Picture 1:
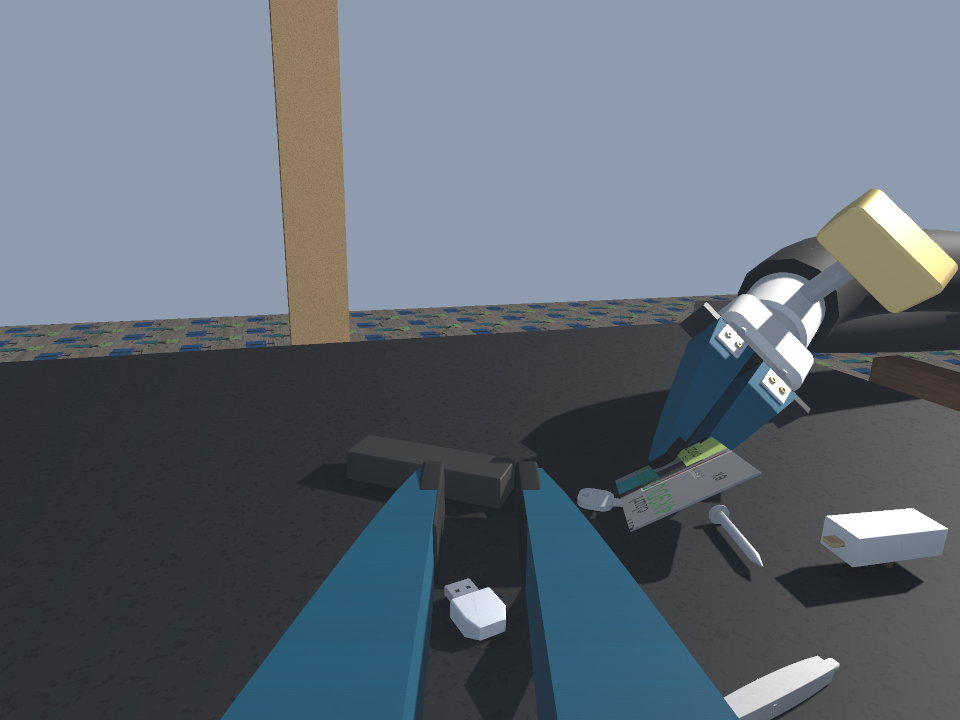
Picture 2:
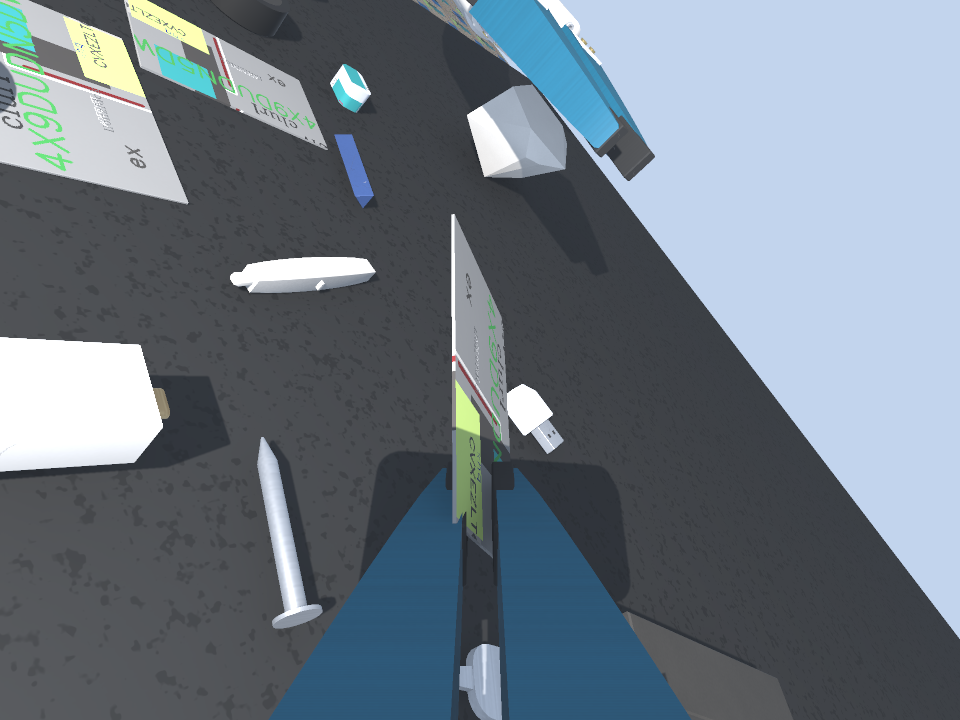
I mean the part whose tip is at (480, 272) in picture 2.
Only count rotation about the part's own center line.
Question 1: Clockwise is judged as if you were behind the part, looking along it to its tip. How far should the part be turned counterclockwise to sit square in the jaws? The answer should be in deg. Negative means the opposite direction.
-16
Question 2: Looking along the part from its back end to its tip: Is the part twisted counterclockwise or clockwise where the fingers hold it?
Counterclockwise
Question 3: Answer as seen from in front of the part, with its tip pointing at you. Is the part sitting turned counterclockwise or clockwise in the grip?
Clockwise
